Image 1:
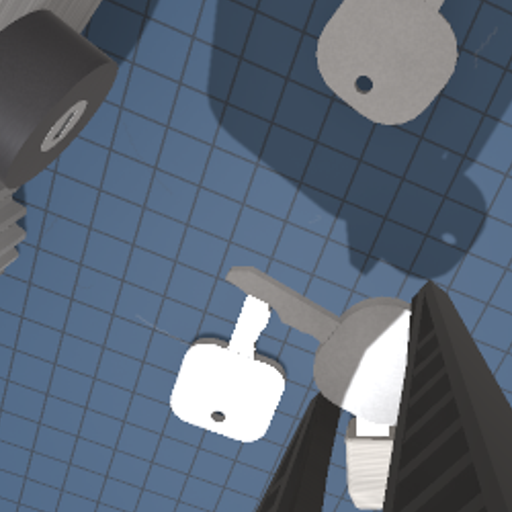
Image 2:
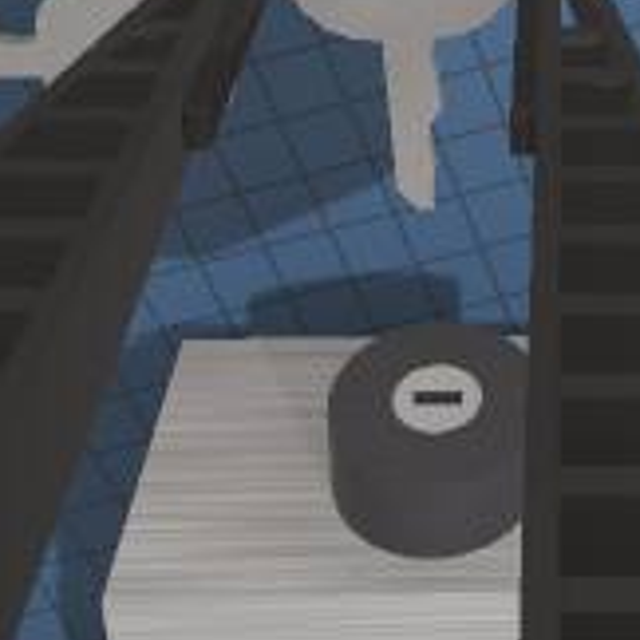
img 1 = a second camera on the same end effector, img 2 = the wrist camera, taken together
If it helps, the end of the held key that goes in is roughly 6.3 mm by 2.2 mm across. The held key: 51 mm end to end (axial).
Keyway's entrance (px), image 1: (64, 125)
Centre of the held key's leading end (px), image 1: (228, 272)
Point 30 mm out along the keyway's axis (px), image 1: (198, 226)
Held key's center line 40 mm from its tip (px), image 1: (399, 370)
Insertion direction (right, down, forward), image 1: [-0.75, -0.61, -0.26]
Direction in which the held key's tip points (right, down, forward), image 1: [-0.79, -0.51, -0.33]
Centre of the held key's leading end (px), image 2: (426, 204)
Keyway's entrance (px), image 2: (437, 398)
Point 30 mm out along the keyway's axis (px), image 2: (434, 226)
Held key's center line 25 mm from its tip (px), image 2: (408, 20)
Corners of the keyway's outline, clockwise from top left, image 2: (413, 391), (462, 390), (461, 405), (411, 405)
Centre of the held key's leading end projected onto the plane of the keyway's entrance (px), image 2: (430, 442)
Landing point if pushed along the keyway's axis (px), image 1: (43, 135)
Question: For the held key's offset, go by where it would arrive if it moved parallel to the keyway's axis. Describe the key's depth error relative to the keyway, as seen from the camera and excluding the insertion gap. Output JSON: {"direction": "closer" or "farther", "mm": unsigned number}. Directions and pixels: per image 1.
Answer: {"direction": "closer", "mm": 7}
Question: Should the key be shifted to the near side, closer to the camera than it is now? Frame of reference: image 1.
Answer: No
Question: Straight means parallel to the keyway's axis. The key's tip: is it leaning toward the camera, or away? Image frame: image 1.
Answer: toward
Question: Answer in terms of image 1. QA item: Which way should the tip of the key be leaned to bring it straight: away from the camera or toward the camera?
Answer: The tip should be leaned 3° away from the camera.
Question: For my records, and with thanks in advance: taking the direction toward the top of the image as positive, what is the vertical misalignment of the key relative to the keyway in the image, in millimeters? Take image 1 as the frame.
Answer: -4 mm
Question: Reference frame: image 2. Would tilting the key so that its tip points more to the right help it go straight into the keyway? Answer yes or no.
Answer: no
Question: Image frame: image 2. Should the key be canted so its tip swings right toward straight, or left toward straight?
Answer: Left
